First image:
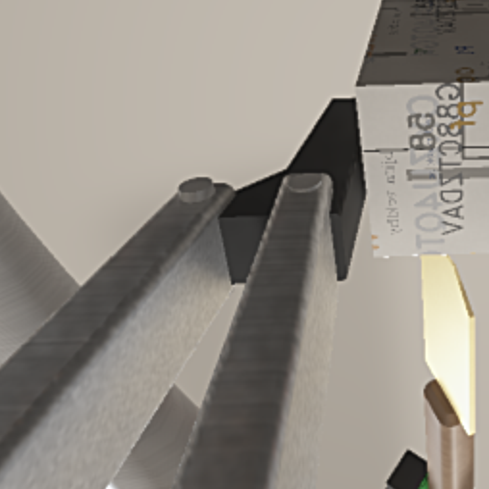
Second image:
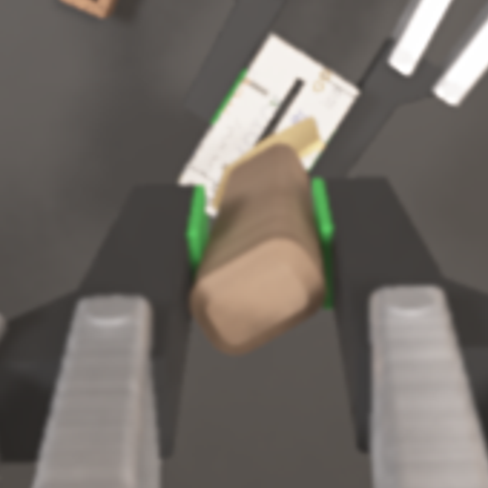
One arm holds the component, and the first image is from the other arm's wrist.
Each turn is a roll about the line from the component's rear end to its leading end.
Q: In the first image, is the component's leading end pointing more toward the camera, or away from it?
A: toward

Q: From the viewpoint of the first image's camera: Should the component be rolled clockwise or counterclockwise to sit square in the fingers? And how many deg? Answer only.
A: counterclockwise, 29°

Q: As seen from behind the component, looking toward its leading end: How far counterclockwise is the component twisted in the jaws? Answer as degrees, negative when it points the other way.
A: 29
